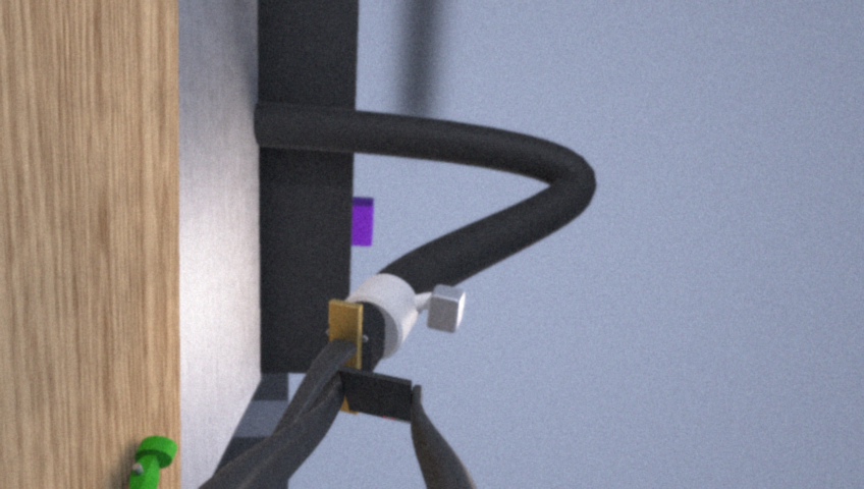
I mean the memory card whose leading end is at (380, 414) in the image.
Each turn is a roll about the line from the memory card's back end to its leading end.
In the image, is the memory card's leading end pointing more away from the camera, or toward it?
Away

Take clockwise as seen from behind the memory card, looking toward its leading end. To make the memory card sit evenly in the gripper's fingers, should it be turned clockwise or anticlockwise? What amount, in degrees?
Anticlockwise, 11 deg

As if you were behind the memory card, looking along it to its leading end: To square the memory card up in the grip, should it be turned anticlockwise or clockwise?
Anticlockwise
